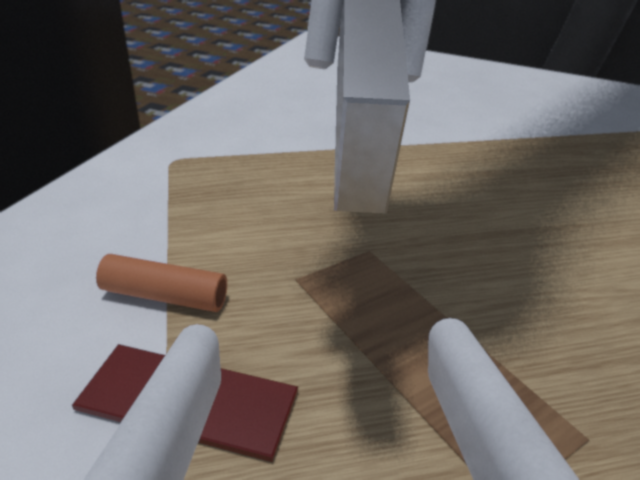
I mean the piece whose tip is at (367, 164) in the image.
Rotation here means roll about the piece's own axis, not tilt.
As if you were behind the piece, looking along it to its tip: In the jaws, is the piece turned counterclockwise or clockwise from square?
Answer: clockwise
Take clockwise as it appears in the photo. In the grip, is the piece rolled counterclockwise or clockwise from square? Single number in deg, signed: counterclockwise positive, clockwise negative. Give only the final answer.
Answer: +7
